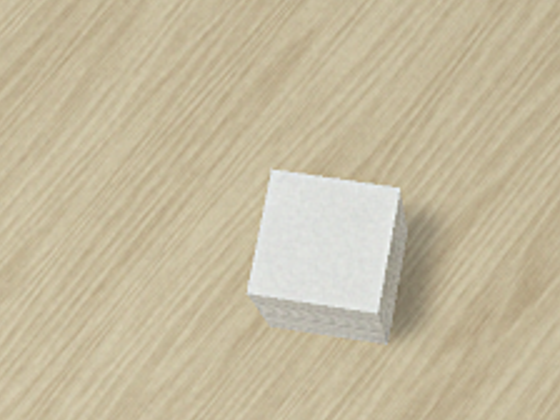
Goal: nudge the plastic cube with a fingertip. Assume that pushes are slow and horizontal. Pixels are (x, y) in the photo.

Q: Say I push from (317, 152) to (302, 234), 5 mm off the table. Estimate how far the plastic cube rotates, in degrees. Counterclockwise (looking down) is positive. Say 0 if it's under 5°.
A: 12
